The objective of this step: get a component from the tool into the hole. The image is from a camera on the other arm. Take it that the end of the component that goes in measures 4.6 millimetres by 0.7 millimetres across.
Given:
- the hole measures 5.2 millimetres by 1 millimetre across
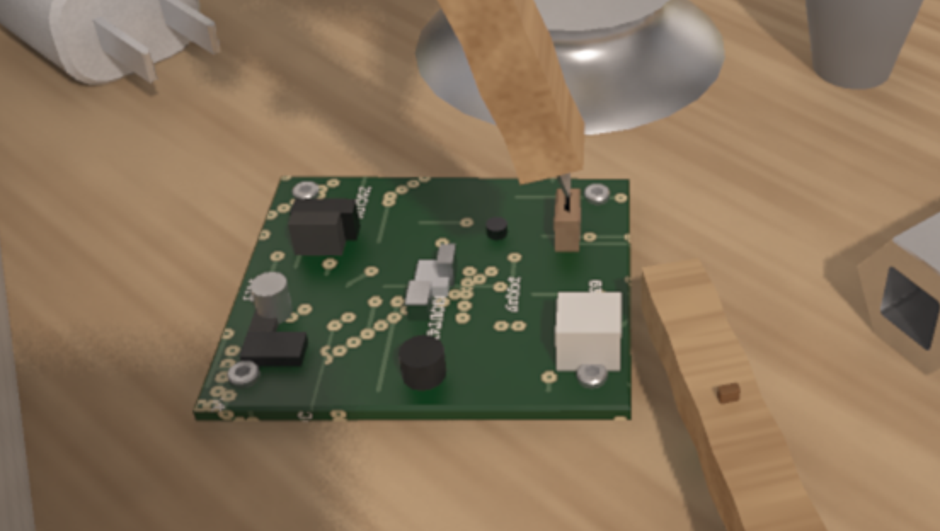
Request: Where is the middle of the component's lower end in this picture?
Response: [567, 186]

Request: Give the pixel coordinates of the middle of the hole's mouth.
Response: [567, 202]

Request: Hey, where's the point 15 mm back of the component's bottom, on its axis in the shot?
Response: [527, 91]

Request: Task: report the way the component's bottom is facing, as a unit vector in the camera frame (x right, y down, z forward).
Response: [0.25, 0.74, 0.62]

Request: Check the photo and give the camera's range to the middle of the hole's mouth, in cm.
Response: 18.1 cm

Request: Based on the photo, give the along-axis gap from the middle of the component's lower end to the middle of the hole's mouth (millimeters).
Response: 25

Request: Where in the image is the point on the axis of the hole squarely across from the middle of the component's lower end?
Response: [564, 68]

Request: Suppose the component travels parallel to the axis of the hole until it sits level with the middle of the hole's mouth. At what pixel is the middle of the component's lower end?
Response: [571, 327]

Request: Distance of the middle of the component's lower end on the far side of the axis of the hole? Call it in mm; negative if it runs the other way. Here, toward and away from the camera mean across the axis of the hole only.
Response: -27

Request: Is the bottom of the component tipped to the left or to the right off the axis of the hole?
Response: right
